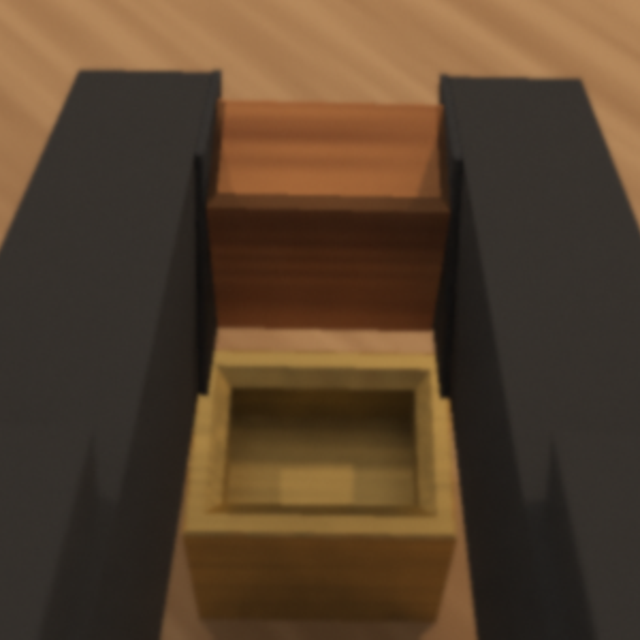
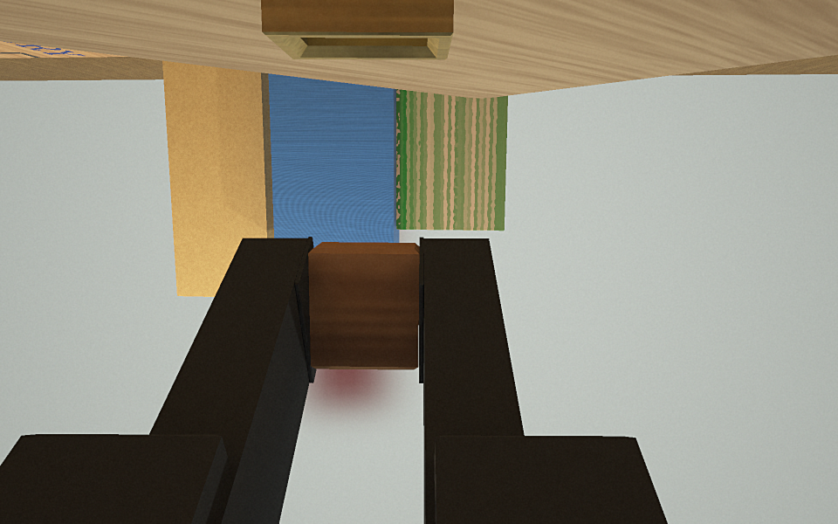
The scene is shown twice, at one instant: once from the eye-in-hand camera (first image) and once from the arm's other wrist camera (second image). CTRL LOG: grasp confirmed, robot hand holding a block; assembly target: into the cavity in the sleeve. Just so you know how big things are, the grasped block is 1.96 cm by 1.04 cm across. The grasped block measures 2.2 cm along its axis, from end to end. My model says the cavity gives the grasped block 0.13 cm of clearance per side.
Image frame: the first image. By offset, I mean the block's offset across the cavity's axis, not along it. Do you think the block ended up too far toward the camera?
No

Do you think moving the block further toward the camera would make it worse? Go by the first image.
No

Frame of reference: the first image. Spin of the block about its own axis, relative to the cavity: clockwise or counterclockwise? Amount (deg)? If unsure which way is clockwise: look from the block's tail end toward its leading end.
0°
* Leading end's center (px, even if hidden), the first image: [325, 281]
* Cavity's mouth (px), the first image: [321, 438]
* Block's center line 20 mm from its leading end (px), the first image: [329, 164]
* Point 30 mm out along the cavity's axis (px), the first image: [324, 314]
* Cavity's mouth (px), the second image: [364, 48]
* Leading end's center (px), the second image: [366, 245]
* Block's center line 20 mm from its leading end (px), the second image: [367, 349]
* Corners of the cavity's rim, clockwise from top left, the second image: [292, 40], [428, 40], [427, 56], [307, 55]
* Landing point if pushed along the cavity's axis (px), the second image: [364, 49]
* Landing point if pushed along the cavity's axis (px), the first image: [322, 429]
